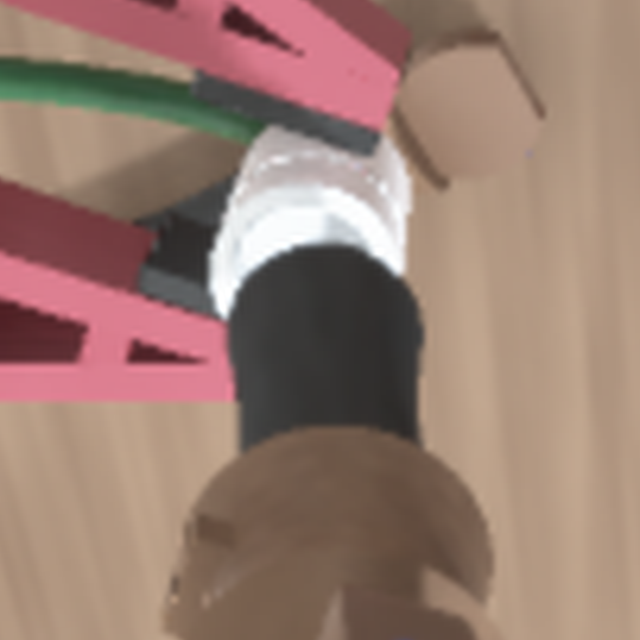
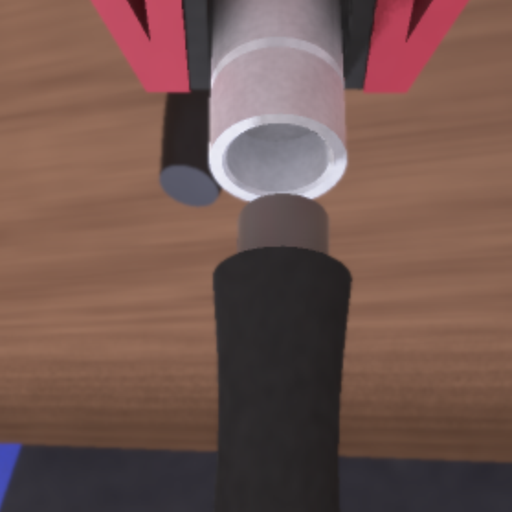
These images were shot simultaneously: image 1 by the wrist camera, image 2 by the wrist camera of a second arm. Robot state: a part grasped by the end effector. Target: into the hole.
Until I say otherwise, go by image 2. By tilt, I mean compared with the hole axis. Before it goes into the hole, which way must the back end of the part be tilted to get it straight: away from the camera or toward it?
The back end must be tilted 5.3° toward the camera.

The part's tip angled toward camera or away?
toward

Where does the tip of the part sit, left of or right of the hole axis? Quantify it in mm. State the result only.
0.5 mm right

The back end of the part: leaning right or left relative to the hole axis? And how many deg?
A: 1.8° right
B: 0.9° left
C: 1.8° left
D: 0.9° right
C

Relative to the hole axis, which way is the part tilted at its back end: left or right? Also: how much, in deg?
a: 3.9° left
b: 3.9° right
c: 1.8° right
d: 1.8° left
d

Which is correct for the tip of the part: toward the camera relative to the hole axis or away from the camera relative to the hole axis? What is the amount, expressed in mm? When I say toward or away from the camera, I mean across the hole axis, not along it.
1.5 mm away
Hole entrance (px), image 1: (305, 277)
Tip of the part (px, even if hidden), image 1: (322, 299)
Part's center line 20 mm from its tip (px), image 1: (328, 414)
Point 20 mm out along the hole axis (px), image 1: (284, 369)
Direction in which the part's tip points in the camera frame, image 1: [-0.08, -0.54, 0.84]
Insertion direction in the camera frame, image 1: [0.00, -0.49, 0.87]
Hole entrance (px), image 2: (277, 162)
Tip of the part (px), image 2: (283, 217)
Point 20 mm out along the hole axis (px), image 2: (279, 341)
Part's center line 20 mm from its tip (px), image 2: (279, 408)
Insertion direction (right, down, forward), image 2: [0.00, -0.94, 0.33]
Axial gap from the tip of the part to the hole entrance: 5.4 mm
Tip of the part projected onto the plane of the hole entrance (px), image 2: (283, 172)
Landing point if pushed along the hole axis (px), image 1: (326, 276)
